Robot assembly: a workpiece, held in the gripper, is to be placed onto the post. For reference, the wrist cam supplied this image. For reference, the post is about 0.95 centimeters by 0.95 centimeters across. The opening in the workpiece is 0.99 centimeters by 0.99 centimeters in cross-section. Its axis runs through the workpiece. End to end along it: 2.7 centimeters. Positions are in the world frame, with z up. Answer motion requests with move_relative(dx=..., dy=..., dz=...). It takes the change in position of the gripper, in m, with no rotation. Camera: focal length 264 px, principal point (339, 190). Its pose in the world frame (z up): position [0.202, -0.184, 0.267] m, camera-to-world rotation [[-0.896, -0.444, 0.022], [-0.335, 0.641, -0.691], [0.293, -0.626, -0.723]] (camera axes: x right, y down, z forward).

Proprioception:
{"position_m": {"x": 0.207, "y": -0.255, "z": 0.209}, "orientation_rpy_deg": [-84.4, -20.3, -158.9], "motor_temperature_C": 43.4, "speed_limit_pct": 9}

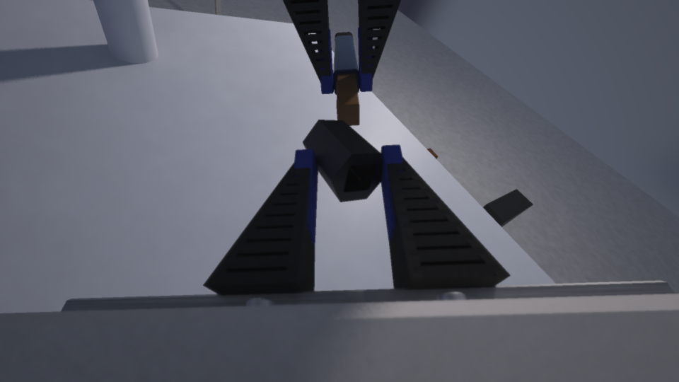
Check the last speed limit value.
9%

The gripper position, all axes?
{"x": 0.207, "y": -0.255, "z": 0.209}

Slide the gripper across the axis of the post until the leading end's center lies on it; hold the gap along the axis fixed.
move_relative(dx=-0.006, dy=-0.003, dz=0.006)

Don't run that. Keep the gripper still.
move_relative(dx=0.000, dy=0.000, dz=0.000)
